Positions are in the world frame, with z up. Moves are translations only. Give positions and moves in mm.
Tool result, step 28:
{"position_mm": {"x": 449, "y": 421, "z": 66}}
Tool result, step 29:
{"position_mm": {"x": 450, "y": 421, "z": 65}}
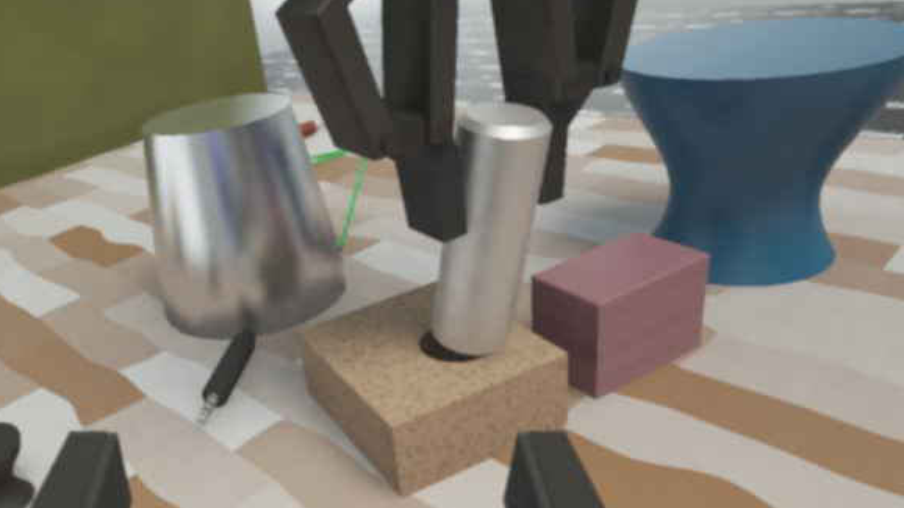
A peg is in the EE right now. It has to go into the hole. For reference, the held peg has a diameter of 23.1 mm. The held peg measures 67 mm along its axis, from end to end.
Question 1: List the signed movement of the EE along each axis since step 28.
{"x": 1, "y": 0, "z": -1}
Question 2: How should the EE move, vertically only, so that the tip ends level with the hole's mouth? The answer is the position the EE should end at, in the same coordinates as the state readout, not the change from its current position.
{"x": 450, "y": 421, "z": 63}
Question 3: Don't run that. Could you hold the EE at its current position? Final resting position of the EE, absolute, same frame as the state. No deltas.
{"x": 450, "y": 421, "z": 65}
